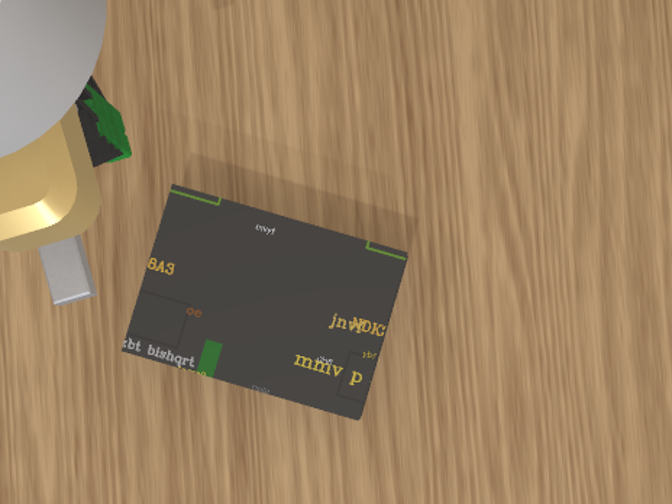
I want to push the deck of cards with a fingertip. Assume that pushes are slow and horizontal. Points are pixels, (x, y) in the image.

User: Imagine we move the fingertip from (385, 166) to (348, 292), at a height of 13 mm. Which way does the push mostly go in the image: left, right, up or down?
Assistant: down

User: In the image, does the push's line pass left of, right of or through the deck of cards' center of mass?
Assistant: Right of it

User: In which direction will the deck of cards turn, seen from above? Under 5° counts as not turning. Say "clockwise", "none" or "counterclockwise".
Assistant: clockwise
